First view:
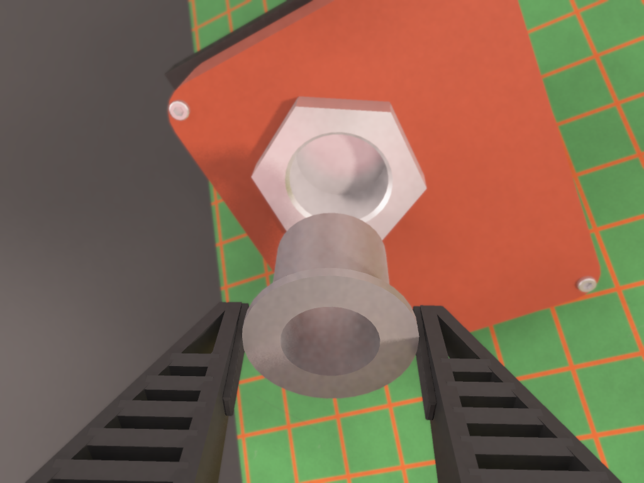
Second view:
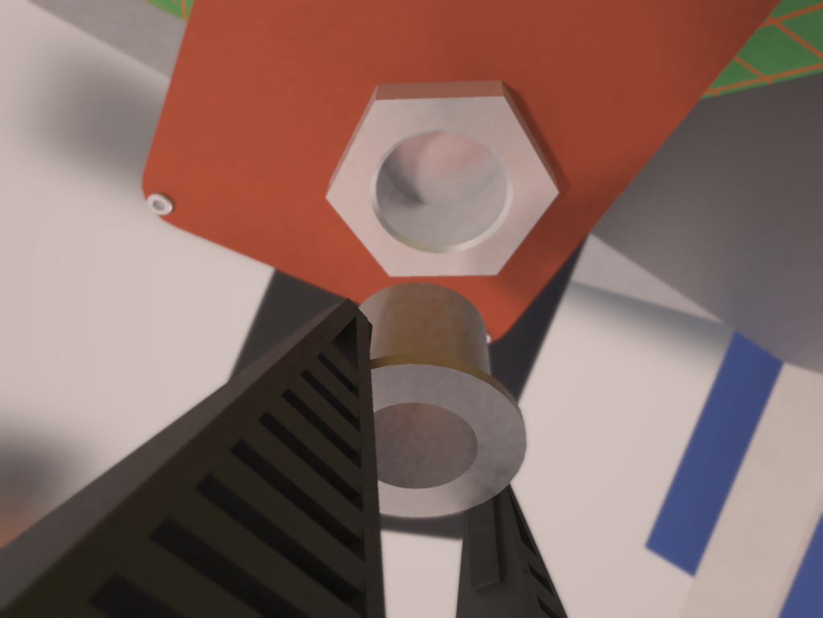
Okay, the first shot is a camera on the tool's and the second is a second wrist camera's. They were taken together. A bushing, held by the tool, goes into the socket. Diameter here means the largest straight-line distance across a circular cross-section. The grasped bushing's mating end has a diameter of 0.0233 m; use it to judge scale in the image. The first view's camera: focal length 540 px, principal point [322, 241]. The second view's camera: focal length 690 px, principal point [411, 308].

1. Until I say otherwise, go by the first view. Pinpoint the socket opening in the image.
[338, 182]
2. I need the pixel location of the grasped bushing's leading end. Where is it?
[331, 258]
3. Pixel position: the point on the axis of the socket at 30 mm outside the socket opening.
[333, 241]
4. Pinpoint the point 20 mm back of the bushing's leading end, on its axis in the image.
[330, 325]
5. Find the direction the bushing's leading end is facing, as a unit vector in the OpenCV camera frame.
[0.02, -0.60, 0.80]
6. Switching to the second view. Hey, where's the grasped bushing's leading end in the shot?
[417, 338]
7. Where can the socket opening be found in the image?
[441, 195]
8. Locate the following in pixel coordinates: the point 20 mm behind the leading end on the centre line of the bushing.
[415, 425]
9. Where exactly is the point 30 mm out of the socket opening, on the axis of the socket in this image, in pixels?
[440, 281]
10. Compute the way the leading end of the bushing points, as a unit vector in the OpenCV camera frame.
[0.02, -0.60, 0.80]
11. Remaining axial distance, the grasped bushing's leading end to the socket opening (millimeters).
43.0 mm
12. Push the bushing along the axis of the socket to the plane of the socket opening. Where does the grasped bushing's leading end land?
[423, 204]
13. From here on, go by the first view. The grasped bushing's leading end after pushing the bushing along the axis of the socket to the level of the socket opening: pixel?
[339, 168]
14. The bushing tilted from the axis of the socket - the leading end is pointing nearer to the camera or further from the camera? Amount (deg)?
nearer, 2.5°
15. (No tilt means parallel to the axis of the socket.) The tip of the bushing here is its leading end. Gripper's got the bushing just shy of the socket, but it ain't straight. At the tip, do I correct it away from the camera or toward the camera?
Away
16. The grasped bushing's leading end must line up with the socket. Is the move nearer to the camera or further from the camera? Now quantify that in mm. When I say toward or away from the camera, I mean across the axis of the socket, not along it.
further, 4.4 mm
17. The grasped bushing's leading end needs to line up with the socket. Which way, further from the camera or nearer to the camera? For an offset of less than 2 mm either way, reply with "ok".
further
